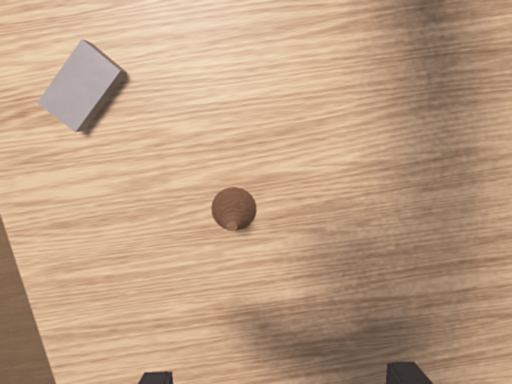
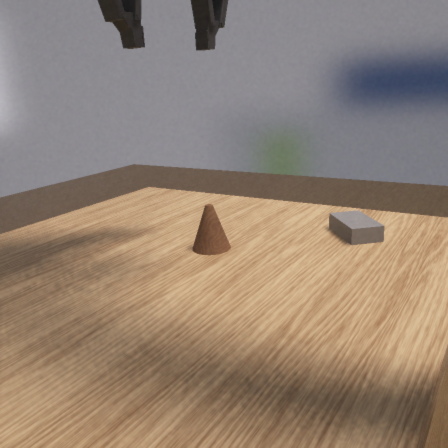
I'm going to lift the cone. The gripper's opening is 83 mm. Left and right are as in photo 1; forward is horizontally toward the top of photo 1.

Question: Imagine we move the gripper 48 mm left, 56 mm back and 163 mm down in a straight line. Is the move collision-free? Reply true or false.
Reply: true
